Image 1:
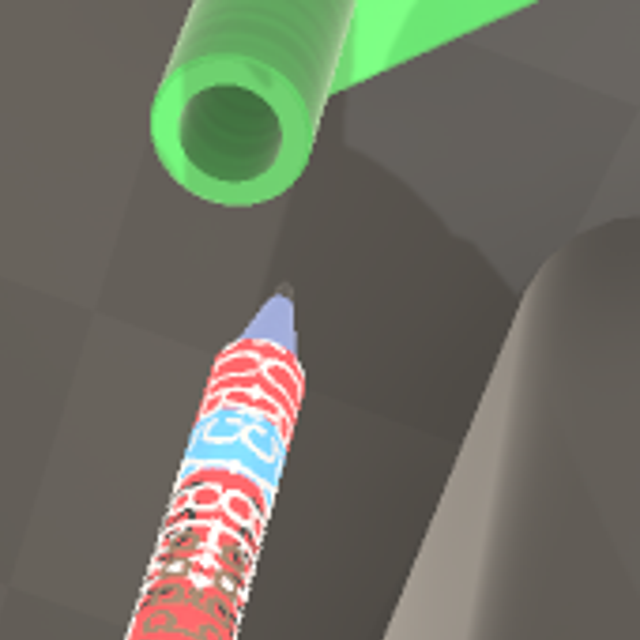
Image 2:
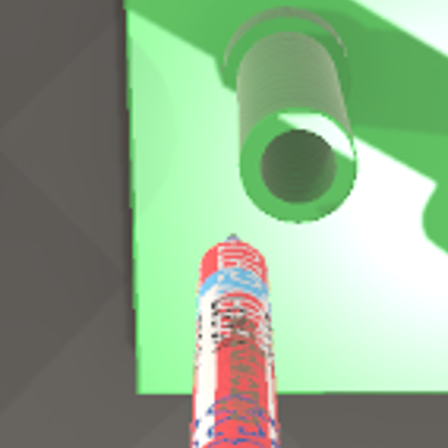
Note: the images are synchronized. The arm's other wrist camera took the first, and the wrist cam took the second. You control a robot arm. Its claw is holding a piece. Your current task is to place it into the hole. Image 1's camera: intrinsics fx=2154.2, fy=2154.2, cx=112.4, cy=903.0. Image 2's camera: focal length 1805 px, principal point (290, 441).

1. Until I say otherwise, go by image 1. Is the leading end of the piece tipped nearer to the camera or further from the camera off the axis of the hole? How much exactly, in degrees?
0°
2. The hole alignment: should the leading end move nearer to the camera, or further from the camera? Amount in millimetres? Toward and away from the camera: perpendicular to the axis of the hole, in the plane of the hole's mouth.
nearer, 2.6 mm
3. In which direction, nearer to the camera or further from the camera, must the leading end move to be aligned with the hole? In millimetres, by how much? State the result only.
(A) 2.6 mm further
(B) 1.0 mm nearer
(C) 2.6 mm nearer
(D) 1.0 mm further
C
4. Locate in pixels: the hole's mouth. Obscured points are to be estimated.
(229, 134)
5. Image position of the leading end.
(286, 284)
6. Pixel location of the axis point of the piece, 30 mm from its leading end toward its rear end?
(217, 516)
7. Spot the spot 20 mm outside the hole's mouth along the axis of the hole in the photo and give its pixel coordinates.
(183, 266)
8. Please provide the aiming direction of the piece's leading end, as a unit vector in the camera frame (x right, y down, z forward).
[0.22, -0.75, 0.63]
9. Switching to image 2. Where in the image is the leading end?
(233, 236)
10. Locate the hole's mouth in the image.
(298, 166)
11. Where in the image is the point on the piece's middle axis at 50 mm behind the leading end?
(234, 412)
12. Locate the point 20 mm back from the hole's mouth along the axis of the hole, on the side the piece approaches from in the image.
(305, 216)
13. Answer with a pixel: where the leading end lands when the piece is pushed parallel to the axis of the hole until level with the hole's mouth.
(232, 200)
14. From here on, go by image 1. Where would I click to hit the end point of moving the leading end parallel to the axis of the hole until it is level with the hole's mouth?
(314, 191)
